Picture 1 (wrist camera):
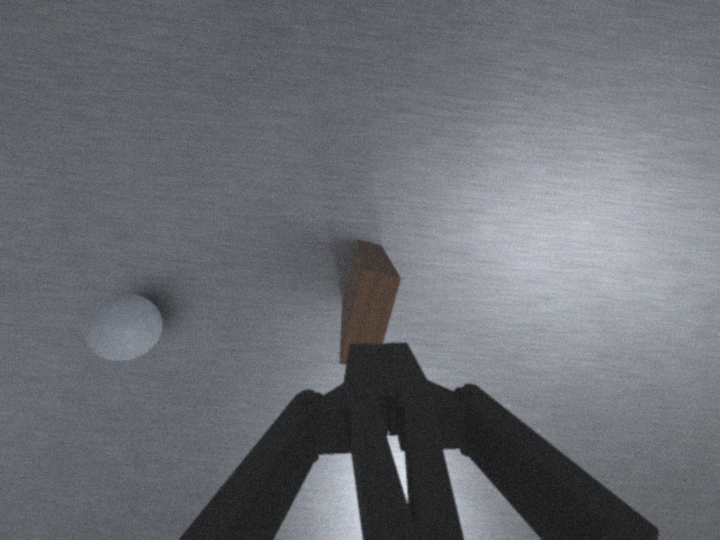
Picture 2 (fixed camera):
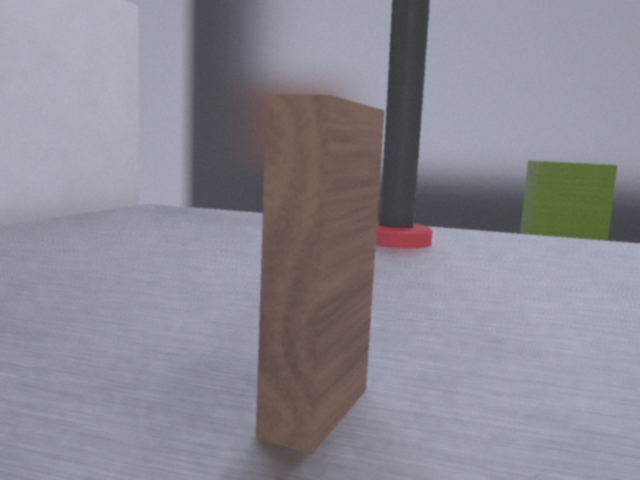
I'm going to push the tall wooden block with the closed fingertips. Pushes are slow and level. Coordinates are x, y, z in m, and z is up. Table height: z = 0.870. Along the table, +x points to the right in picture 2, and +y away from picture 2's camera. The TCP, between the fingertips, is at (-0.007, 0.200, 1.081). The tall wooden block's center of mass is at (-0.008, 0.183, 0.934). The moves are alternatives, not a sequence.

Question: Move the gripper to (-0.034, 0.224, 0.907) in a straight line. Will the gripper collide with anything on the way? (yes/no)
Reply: yes

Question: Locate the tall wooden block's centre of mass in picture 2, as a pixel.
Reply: (323, 264)

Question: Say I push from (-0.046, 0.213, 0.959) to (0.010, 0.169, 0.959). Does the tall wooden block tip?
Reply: Yes.

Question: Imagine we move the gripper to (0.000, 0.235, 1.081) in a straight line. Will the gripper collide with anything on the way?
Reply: No

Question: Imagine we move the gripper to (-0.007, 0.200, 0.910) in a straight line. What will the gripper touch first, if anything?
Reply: The tall wooden block

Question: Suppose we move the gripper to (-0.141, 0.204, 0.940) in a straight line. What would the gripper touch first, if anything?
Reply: Nothing
